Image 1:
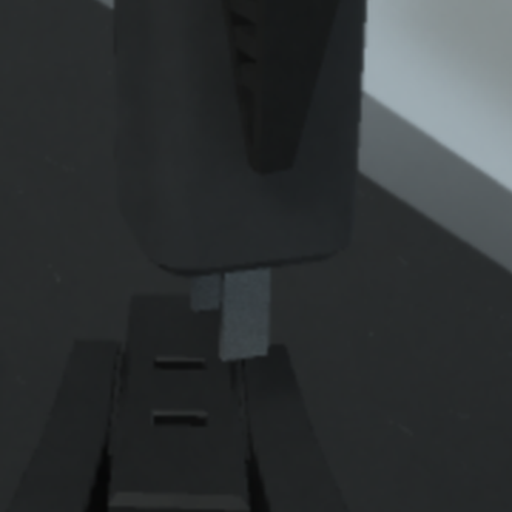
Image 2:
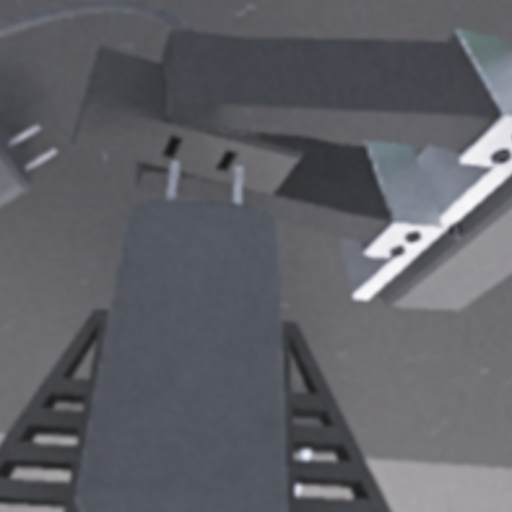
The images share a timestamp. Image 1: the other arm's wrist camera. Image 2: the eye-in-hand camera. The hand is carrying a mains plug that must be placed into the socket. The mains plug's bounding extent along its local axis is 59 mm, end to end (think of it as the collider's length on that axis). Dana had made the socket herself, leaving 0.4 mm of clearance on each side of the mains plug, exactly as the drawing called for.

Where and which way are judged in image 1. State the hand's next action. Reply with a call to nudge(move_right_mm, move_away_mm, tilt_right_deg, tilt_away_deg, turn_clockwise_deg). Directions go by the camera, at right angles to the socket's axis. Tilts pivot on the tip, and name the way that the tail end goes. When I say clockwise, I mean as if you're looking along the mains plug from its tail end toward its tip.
nudge(-6.5, -0.2, 0, 0, 16)
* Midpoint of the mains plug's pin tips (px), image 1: [227, 331]
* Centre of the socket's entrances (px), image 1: [180, 389]
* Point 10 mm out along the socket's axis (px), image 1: [180, 326]
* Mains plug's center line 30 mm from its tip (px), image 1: [231, 126]
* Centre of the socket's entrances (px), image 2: [199, 154]
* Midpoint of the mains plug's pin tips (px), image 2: [206, 172]
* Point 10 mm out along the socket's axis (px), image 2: [196, 192]
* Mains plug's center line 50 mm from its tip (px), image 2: [185, 457]
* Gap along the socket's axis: 0.0094 m
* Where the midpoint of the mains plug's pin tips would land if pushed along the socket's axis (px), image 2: [209, 137]
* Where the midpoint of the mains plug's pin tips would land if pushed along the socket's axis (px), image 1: [226, 390]
